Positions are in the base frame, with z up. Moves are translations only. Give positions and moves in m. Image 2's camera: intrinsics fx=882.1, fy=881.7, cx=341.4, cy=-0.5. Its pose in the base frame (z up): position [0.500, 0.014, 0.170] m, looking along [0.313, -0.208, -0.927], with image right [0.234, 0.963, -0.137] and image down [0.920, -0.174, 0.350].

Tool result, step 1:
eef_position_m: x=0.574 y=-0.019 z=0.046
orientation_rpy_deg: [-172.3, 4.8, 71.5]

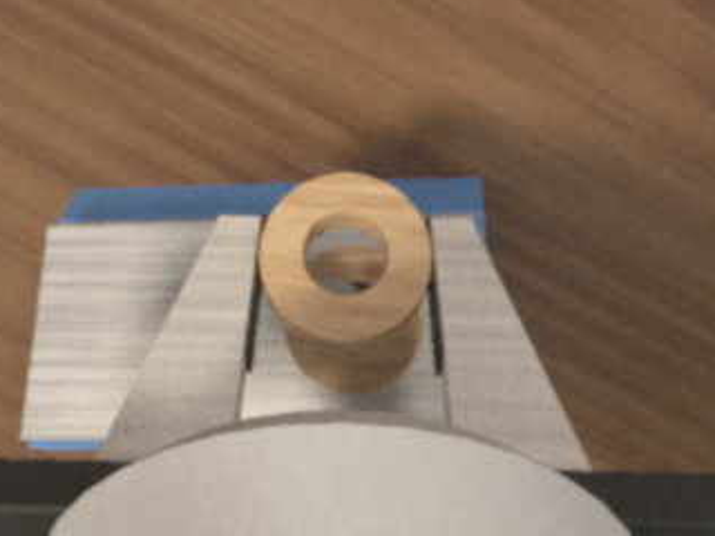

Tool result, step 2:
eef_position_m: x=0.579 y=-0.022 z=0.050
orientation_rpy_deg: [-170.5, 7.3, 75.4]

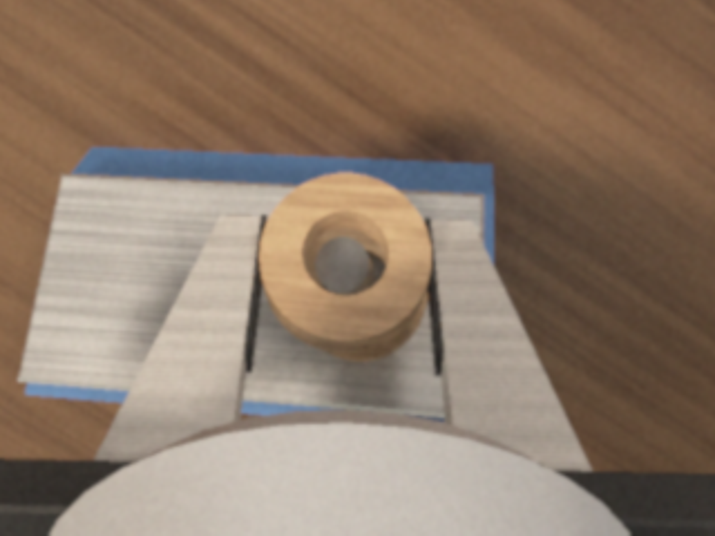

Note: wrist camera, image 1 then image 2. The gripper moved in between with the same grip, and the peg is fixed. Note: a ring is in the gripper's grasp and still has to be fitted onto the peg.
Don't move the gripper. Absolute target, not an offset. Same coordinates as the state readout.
x=0.579 y=-0.022 z=0.050
